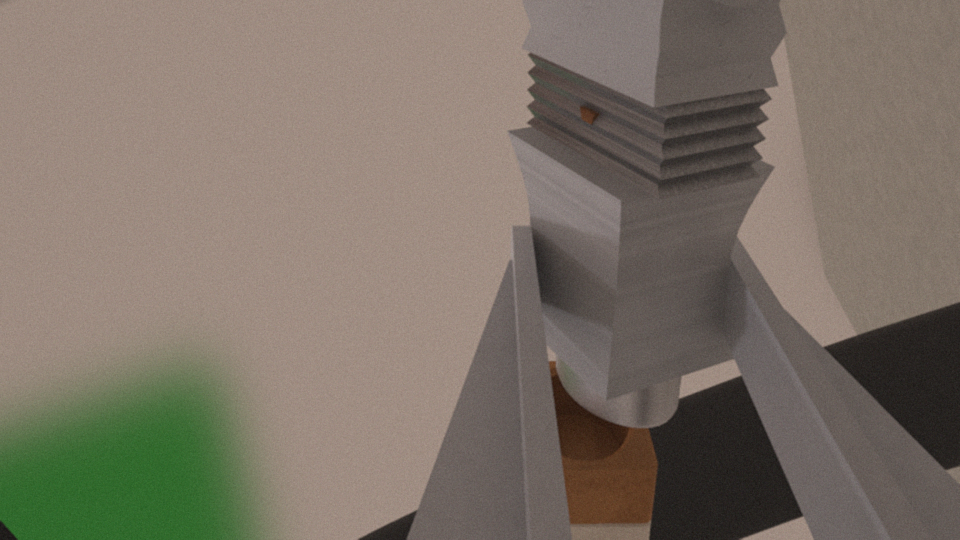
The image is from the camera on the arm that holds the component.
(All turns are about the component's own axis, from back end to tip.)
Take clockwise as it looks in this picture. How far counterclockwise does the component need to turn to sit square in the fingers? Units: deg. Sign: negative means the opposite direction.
-27
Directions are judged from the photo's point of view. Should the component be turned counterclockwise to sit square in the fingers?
no
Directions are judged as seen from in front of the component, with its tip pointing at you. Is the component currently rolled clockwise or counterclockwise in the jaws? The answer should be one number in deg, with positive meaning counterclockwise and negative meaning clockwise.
-27
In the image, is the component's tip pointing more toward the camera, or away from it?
away
